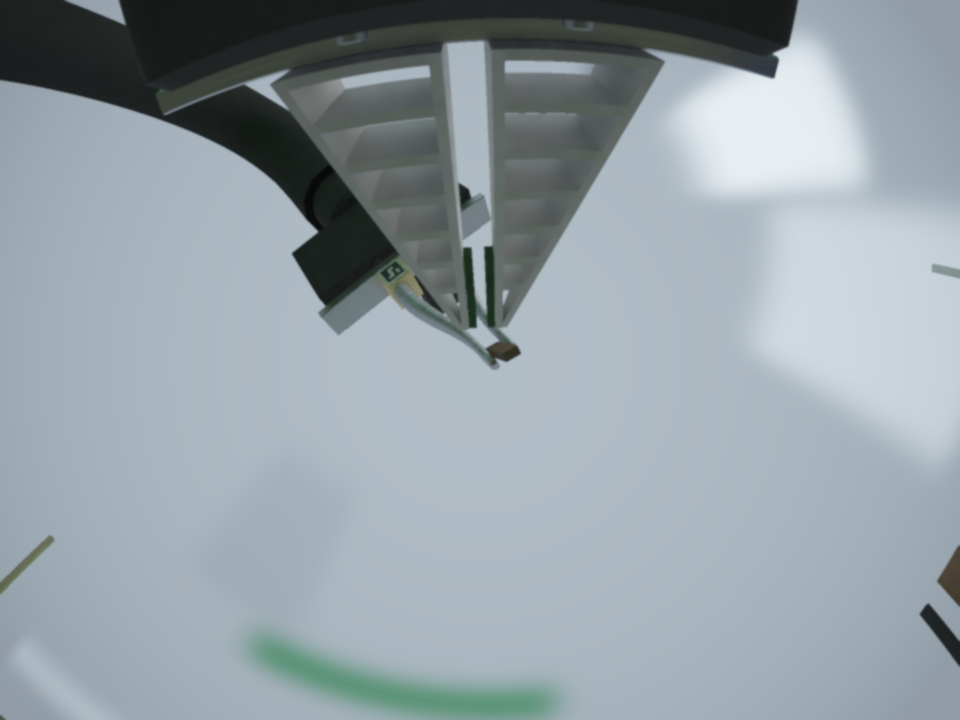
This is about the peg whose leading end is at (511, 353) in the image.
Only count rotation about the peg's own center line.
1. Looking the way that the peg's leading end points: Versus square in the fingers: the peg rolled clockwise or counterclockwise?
Counterclockwise

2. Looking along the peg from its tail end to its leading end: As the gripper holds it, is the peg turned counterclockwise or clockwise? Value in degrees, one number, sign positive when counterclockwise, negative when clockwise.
10
